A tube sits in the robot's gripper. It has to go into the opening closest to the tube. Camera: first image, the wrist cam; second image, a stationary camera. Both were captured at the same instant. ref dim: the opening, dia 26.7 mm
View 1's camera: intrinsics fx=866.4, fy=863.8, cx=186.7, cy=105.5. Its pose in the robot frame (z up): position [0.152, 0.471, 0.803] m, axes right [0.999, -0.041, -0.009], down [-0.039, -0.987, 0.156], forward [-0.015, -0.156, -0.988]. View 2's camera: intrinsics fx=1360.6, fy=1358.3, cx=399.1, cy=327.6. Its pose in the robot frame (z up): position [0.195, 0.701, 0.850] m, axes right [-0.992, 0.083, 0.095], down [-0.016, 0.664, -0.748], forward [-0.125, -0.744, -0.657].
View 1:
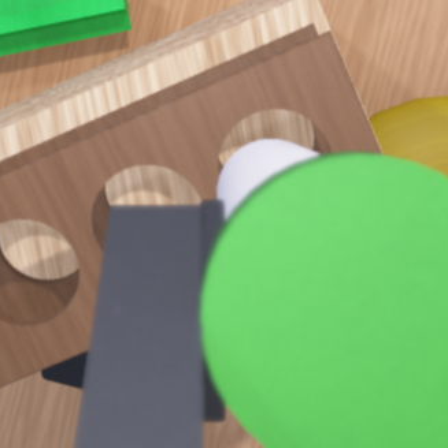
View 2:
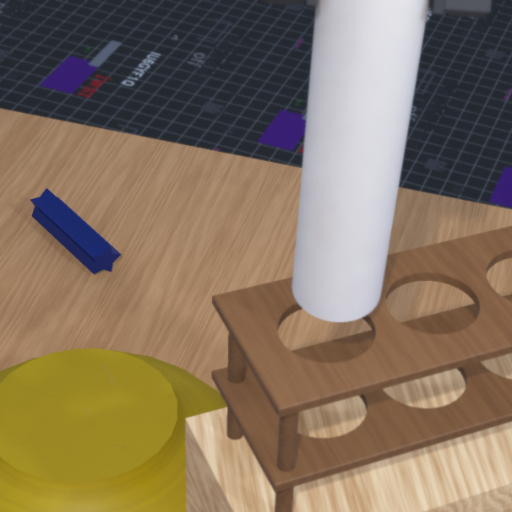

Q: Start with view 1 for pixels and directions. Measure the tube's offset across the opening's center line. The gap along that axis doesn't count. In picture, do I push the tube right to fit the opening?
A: Yes

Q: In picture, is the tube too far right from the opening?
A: No

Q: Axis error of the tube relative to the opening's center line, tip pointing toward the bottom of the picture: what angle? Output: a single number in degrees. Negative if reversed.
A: 9

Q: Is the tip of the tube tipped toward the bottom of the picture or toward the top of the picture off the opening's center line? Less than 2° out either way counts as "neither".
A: down
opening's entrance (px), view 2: (326, 329)
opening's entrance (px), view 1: (275, 165)
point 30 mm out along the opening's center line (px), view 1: (289, 198)
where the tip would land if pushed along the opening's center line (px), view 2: (333, 320)
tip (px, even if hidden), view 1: (270, 192)
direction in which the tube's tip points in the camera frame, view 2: [-0.12, 0.63, 0.77]
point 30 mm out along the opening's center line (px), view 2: (333, 242)
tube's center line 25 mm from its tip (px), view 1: (280, 204)
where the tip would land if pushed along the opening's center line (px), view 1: (266, 180)

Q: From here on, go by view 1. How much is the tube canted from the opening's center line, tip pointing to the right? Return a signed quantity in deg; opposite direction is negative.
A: 1

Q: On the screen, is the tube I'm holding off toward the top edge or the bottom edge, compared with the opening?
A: bottom

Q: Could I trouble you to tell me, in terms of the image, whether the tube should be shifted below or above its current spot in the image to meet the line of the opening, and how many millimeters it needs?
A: Above, 3.7 mm
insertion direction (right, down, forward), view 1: [0.01, -0.16, 0.99]
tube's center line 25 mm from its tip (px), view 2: (344, 226)
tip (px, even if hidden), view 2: (336, 290)

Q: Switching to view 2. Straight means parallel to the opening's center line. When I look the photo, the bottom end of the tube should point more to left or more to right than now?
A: right

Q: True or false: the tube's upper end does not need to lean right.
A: true
